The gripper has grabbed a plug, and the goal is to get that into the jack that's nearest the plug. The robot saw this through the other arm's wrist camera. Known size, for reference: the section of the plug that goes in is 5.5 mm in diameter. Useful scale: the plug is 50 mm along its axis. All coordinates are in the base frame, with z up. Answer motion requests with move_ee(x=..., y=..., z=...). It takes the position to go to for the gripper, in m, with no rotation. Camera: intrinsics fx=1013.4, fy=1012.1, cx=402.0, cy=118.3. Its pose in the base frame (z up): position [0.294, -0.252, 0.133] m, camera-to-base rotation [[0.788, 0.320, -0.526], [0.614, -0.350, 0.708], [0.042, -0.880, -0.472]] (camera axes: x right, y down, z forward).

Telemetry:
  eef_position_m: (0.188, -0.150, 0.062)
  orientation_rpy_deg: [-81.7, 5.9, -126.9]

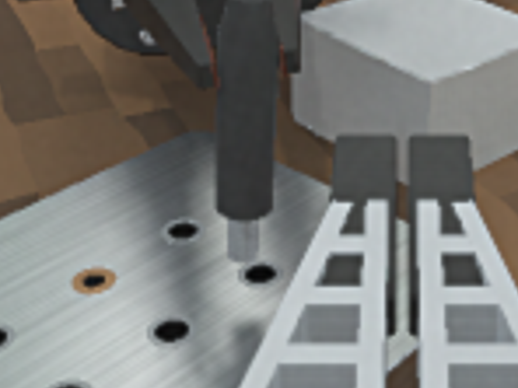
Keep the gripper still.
move_ee(x=0.188, y=-0.150, z=0.062)
